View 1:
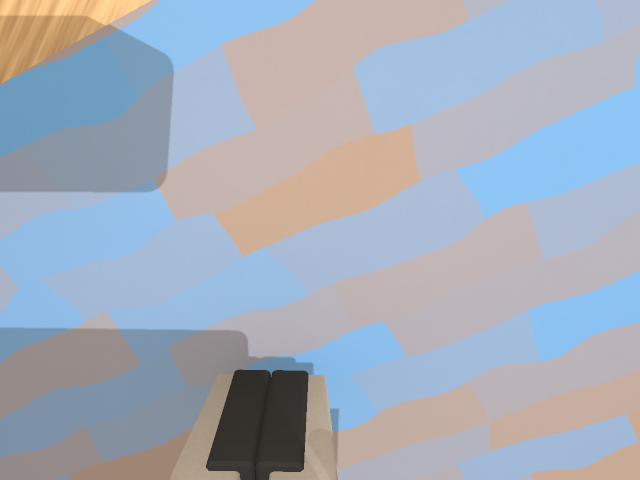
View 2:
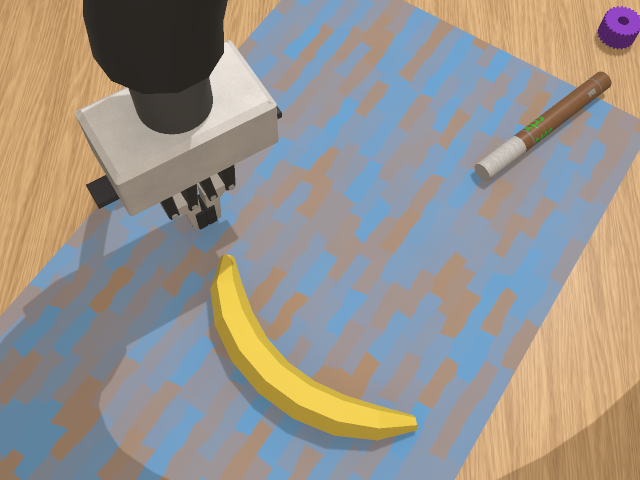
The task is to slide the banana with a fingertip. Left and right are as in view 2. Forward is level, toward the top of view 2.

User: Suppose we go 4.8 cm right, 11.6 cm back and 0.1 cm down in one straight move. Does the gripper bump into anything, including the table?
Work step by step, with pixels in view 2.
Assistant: Path of the gripper's tip: (204, 217) to (264, 369)
Height above the table: 0.5 cm to 0.5 cm
After 2.8 cm, a finger hits the banana at (222, 255).
Answer: Yes
